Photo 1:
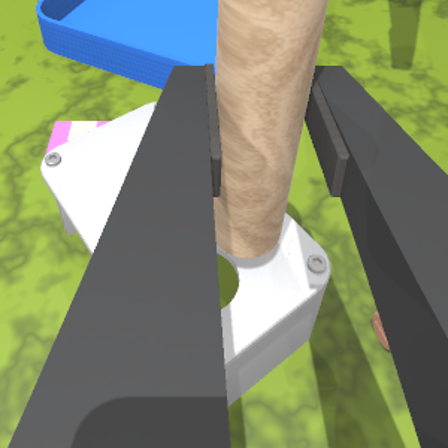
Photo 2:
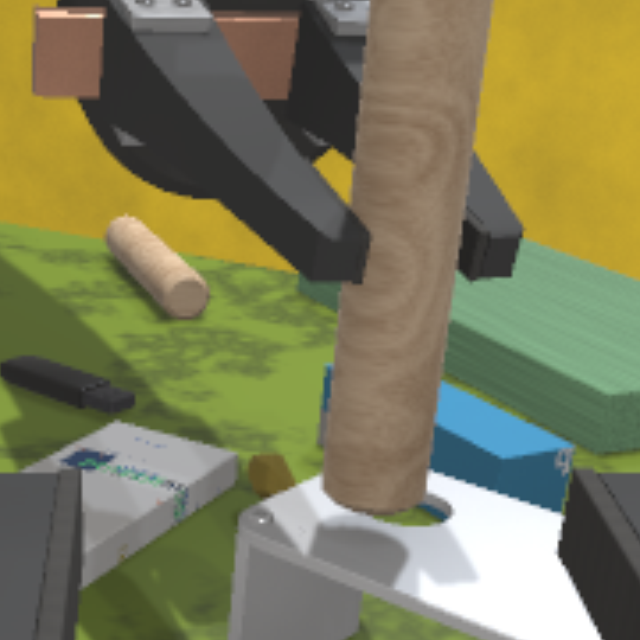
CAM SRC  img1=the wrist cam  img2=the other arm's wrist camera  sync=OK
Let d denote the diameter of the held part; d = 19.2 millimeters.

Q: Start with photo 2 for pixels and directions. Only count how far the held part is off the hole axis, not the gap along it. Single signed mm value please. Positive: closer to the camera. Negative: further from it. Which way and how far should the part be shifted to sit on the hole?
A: -14

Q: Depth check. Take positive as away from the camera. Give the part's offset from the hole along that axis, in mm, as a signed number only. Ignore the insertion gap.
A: -14

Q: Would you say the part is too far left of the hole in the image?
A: Yes

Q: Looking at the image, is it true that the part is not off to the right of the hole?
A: Yes

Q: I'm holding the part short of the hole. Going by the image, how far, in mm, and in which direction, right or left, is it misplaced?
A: 6 mm, left
